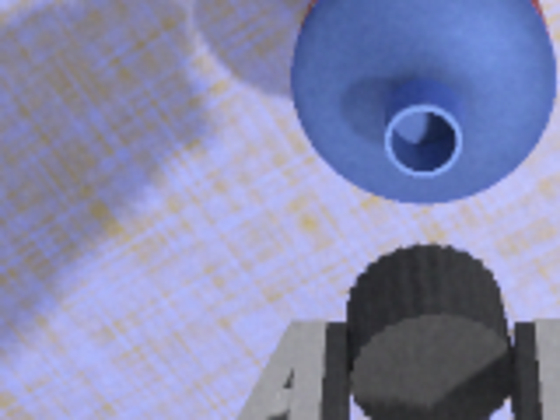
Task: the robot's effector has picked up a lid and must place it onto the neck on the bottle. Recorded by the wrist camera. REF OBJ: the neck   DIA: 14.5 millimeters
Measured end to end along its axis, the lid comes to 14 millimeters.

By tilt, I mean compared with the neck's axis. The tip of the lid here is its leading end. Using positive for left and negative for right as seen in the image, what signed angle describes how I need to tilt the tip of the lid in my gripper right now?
-5°
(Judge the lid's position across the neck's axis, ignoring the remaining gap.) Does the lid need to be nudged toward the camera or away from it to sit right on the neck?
Away from it
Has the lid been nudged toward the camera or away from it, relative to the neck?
Toward it
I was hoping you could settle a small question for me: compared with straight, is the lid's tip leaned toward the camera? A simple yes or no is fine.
Yes
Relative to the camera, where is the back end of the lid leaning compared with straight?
Away from the camera
